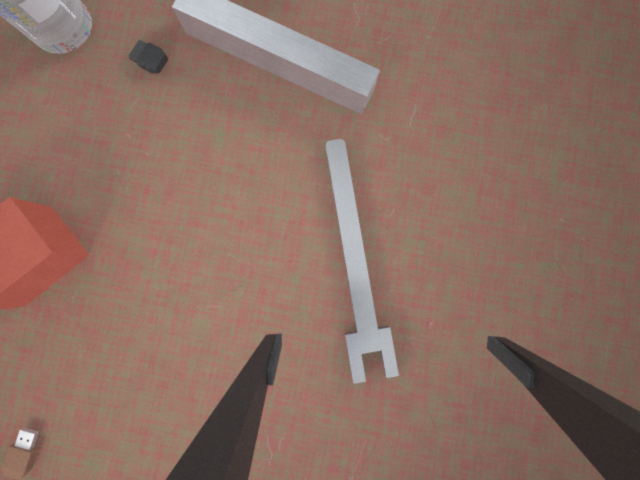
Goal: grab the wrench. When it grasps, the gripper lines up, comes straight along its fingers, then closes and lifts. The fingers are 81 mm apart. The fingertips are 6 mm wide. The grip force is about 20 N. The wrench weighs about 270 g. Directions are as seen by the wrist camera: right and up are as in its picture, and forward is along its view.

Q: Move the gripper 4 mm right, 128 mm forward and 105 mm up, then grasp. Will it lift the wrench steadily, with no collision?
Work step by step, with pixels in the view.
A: Open fingertips: (305, 154) and (409, 156)
Their height above the table: 27 mm
Way in: clear.
Between the pads: nothing. They close 17 mm short of it.
Answer: No.

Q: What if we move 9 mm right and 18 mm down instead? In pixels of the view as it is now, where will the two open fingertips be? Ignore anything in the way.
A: (304, 385) and (508, 387)

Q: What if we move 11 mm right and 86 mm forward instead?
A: (313, 300) and (438, 301)

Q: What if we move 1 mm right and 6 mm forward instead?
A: (286, 335) and (482, 337)

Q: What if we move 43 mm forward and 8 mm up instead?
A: (291, 299) and (446, 301)

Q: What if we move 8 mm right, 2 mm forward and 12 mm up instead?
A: (302, 308) and (504, 310)

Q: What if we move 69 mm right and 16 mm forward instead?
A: (442, 327) and (623, 329)

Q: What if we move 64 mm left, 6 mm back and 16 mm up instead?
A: (110, 301) and (326, 304)

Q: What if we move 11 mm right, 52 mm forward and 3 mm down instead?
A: (312, 317) and (459, 319)
